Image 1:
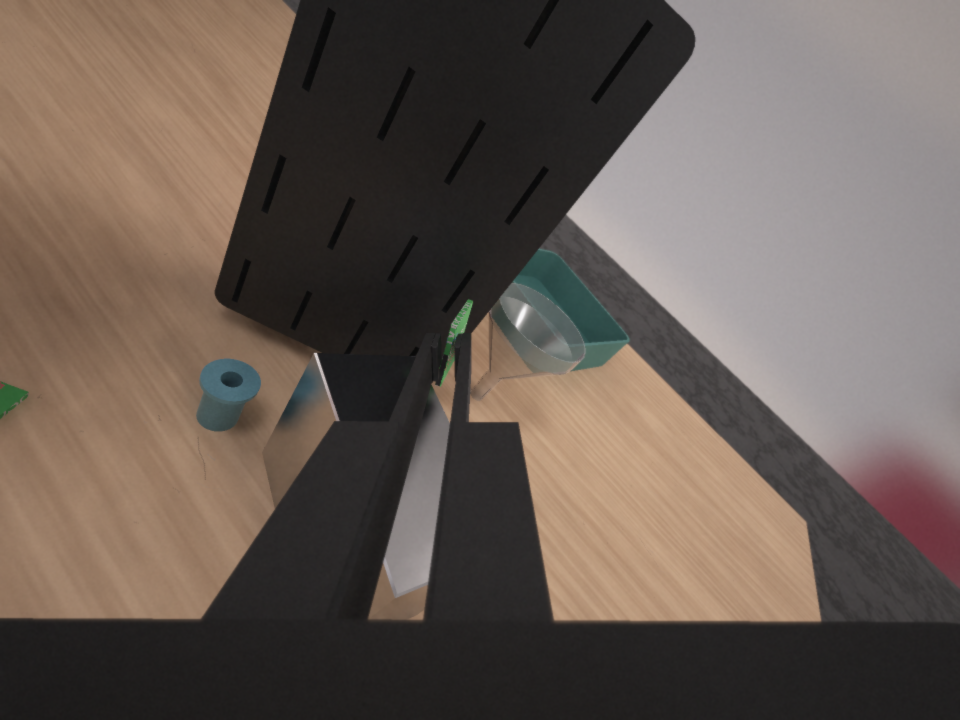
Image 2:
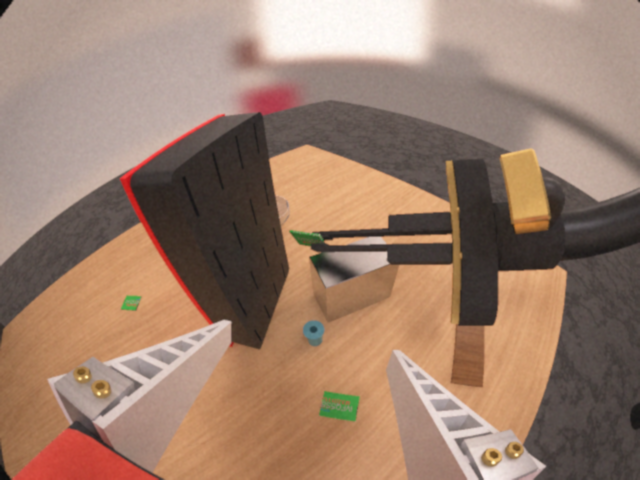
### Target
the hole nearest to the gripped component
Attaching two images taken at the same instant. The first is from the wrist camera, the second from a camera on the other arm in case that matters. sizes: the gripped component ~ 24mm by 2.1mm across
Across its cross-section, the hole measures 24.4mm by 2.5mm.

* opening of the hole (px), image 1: [457, 292]
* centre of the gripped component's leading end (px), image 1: [463, 326]
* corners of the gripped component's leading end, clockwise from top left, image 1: [468, 298], [473, 300], [458, 353], [453, 351]
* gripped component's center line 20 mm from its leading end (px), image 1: [452, 344]
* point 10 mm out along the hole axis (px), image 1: [455, 304]
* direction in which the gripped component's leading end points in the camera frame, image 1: [0.15, -0.39, 0.91]
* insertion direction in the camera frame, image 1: [0.04, -0.63, 0.78]
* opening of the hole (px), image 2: [275, 237]
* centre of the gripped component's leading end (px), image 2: [294, 237]
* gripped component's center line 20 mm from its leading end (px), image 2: [312, 240]
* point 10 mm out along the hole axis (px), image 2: [285, 238]
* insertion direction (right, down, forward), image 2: [-0.98, -0.11, 0.16]
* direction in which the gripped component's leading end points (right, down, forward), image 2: [-0.89, -0.14, 0.44]
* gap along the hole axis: 16.5 mm
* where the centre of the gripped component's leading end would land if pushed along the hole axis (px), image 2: [278, 235]
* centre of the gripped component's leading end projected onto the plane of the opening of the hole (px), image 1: [466, 305]
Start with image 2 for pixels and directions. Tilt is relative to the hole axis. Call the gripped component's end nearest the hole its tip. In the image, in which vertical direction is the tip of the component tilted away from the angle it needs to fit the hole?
Up
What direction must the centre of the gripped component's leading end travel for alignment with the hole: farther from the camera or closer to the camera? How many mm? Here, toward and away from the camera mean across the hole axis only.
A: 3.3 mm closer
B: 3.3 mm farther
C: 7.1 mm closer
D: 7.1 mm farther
C
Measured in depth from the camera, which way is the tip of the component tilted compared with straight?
Away from the camera
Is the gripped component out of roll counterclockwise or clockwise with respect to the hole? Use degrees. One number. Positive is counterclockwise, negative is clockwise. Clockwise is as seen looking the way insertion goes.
18.5
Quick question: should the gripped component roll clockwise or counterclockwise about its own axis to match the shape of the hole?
clockwise
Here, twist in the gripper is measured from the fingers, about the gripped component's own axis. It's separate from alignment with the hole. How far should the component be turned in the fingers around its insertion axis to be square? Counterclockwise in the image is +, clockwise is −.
15.6°
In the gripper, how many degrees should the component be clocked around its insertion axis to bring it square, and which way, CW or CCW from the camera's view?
15.6° CCW
